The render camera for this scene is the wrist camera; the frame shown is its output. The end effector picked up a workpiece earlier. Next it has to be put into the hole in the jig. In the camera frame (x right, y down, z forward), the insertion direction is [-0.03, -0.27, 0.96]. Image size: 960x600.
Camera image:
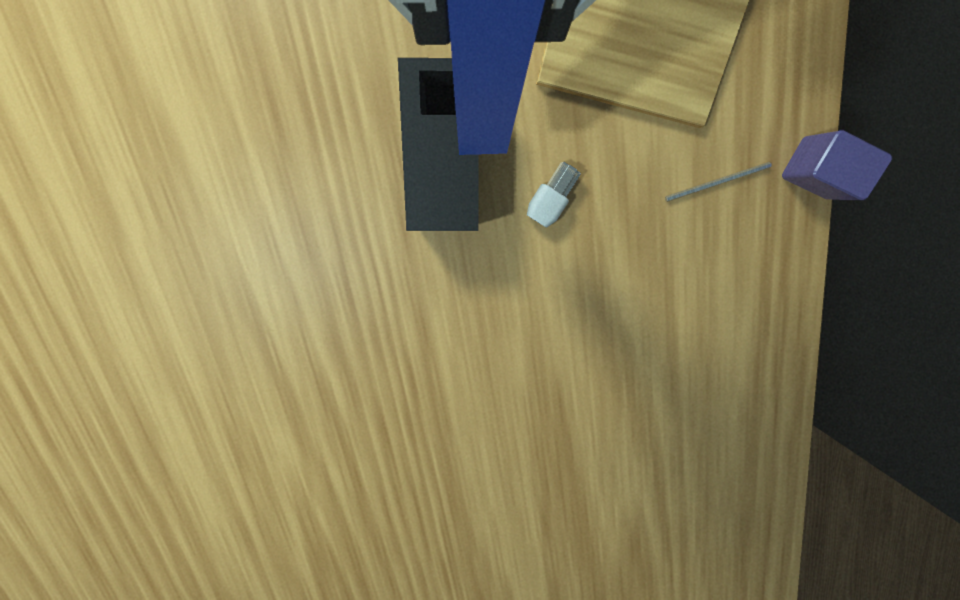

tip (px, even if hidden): (482, 131)
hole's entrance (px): (439, 93)
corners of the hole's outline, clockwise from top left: (418, 70), (459, 70), (459, 114), (420, 114)
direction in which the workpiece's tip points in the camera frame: [-0.02, 0.01, 1.00]
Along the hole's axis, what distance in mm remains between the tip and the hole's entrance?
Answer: Hard to tell from nearly end-on: roughly 25 to 46 mm. A look from the side would settle it.
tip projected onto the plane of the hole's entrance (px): (478, 143)
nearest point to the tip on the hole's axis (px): (432, 66)
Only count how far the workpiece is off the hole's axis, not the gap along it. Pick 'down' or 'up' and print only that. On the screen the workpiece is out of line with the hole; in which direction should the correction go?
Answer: up
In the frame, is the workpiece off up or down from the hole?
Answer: down
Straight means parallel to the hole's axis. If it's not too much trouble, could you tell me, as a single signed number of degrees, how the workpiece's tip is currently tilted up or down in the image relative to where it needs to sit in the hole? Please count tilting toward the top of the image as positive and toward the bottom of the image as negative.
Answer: -15.8°
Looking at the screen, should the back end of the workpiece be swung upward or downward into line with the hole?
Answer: downward
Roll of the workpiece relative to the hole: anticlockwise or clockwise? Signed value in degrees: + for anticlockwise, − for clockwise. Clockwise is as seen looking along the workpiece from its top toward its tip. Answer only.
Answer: 1.6
